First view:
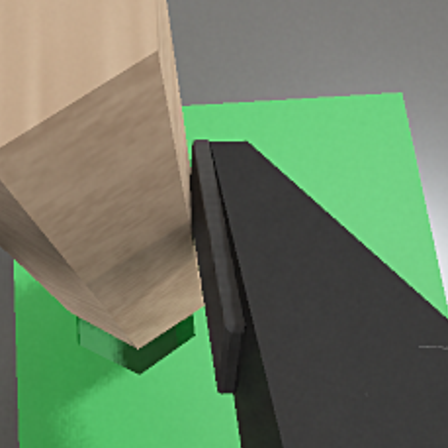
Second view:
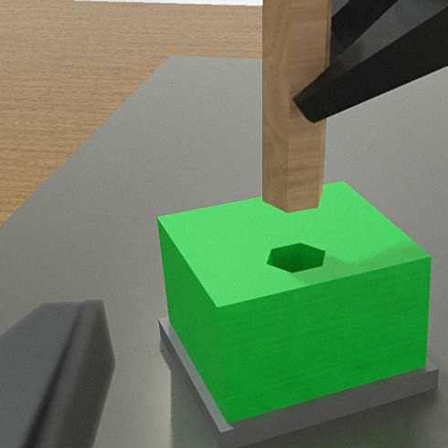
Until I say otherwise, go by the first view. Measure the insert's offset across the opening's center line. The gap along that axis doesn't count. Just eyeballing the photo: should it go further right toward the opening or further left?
It should go further right.

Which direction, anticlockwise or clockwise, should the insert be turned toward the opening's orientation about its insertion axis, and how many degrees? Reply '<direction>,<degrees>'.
anticlockwise,2.7

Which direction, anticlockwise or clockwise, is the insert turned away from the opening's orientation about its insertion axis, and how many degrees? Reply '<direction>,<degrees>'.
clockwise,2.7

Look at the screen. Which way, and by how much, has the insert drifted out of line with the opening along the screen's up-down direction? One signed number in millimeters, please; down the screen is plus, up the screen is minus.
-0.8 mm

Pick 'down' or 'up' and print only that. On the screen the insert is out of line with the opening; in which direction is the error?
up

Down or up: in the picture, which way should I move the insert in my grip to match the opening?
down

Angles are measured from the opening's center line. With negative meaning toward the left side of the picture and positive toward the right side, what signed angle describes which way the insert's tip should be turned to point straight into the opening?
-8.2°
